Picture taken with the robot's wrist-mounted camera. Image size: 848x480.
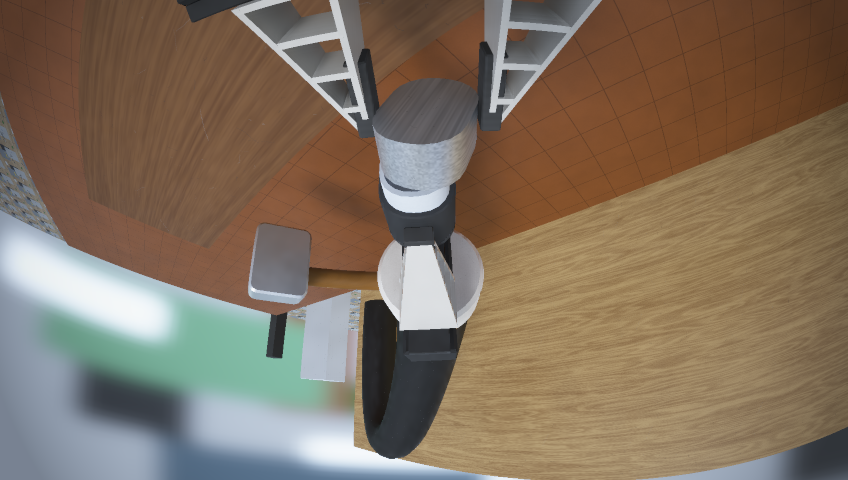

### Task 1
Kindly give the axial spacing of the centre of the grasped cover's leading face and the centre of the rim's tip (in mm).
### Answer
5.0
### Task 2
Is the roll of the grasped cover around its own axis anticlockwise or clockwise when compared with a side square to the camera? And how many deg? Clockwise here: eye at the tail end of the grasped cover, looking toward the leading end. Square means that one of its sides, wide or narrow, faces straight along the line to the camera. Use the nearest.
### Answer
22° clockwise
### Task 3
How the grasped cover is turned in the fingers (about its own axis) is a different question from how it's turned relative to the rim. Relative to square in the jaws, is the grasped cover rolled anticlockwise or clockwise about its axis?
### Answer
Clockwise
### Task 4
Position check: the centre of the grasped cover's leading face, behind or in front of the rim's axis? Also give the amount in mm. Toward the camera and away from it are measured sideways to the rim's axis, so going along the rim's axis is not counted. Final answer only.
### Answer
2.2 mm in front
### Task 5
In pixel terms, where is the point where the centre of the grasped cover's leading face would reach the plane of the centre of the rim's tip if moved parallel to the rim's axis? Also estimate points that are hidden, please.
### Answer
(430, 159)
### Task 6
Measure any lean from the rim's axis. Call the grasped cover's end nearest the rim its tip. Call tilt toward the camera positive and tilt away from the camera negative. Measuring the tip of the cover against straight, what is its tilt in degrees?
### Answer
+8°
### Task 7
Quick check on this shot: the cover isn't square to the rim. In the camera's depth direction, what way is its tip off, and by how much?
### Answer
Toward the camera, 8°
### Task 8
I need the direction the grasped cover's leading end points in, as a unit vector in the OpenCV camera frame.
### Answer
[0.06, 0.57, 0.82]
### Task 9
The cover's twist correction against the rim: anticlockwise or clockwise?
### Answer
The twist correction is anticlockwise.
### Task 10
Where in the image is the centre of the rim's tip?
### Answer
(413, 157)
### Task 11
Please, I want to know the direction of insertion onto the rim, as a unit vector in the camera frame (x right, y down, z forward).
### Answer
[0.07, 0.44, 0.89]
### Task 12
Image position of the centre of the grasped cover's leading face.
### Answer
(430, 150)
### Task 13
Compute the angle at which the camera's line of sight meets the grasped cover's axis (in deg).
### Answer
50
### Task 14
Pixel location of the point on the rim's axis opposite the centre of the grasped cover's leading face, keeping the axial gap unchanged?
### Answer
(412, 148)
